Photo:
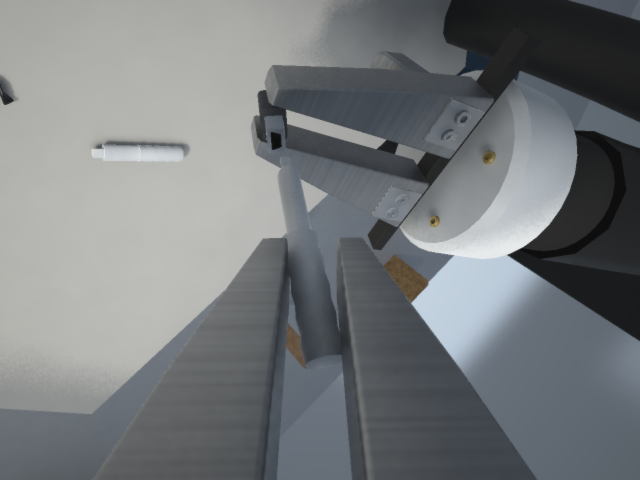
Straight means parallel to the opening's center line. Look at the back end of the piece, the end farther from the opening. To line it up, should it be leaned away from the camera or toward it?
Toward it

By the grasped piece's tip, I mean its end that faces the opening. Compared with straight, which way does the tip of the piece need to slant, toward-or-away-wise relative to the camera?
Away from the camera

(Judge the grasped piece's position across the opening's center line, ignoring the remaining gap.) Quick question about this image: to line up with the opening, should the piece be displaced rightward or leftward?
It should be displaced leftward.

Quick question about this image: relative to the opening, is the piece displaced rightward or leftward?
It's displaced rightward.

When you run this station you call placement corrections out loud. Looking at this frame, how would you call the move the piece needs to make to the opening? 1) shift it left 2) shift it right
1

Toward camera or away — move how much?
2.6 mm toward the camera.

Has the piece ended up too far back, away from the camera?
Yes

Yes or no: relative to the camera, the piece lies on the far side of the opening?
Yes
